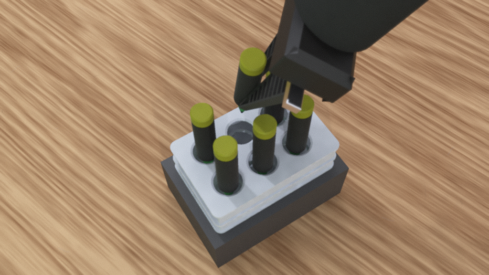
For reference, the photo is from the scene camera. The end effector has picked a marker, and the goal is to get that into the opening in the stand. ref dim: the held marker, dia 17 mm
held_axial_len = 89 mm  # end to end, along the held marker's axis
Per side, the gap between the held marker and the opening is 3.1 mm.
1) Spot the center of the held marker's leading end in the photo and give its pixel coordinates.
(241,112)

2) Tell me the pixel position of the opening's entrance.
(241,131)

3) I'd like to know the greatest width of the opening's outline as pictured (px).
28

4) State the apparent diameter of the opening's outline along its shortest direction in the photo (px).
24

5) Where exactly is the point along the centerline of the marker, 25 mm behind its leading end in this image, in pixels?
(244,99)

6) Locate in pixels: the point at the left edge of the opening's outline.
(226,131)

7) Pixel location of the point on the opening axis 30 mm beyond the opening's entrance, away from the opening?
(240,111)

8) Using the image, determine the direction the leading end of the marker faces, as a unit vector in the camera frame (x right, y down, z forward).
[-0.09, 0.34, 0.94]

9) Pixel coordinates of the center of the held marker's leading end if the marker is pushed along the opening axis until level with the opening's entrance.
(242,126)

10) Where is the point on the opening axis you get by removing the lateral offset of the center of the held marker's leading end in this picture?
(240,117)

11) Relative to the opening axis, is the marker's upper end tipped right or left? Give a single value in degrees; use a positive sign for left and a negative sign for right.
-5

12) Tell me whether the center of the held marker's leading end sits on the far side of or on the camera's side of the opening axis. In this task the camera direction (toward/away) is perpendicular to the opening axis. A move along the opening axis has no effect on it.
Far side

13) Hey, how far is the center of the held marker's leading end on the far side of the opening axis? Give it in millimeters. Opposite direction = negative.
5.3

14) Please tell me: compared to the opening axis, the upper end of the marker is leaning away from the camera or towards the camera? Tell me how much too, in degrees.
11° towards
